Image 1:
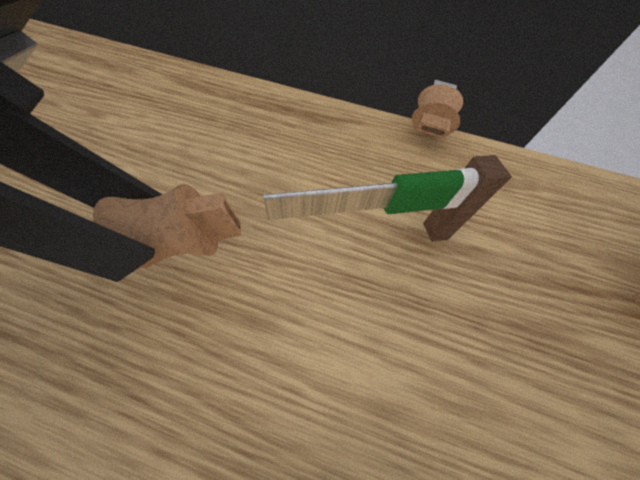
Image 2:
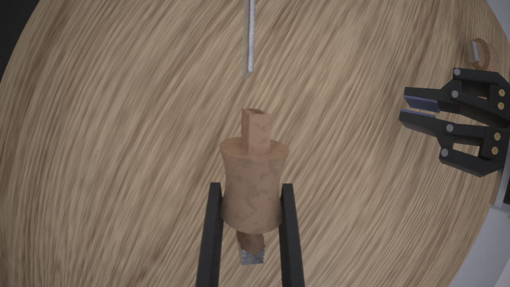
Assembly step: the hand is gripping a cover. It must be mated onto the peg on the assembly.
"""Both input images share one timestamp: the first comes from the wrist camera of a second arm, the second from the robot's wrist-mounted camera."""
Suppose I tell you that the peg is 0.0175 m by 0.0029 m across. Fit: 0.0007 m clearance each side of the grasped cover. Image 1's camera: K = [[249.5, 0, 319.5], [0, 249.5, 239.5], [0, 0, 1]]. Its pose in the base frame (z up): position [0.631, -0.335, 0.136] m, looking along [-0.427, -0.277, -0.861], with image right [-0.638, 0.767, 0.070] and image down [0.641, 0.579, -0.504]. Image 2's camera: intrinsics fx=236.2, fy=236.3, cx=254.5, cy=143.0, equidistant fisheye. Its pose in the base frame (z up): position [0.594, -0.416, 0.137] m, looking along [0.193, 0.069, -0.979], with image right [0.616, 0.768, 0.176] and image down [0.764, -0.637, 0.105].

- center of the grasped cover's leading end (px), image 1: (232, 215)
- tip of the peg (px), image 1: (265, 208)
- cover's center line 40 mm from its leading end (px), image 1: (141, 232)
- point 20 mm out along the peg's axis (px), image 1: (220, 212)
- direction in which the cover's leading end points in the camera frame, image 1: [0.98, -0.19, 0.03]
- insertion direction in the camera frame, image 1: [0.98, -0.12, 0.15]
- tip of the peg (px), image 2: (247, 75)
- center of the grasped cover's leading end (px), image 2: (255, 111)
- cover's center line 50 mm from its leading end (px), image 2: (250, 220)
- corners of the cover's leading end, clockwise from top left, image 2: (241, 108), (259, 108), (272, 114), (249, 114)
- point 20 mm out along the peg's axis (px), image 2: (246, 124)
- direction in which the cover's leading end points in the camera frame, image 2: [0.04, -0.97, -0.23]
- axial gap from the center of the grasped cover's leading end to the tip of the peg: 0.0145 m
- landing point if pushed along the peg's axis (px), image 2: (256, 75)
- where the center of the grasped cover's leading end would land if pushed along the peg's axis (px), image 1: (265, 212)

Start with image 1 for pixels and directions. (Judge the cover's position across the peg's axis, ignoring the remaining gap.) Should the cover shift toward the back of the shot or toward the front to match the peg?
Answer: Toward the back

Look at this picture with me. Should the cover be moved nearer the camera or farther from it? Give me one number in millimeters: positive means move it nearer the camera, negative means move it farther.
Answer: -3.1 mm

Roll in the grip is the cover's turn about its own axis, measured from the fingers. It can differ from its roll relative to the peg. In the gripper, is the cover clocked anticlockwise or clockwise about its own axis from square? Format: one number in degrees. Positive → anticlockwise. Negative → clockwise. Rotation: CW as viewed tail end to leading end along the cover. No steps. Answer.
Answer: -10

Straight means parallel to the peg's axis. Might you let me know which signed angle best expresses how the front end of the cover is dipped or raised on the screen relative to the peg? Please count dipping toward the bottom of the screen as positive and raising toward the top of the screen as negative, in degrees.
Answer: -5°

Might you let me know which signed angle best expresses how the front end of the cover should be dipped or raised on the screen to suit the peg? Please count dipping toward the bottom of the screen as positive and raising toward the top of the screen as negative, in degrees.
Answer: +5°

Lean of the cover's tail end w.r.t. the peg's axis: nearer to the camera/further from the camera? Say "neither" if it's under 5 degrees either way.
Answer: further

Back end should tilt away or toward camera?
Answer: toward

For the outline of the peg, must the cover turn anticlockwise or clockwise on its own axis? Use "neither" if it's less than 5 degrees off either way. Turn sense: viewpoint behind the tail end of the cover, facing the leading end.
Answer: neither
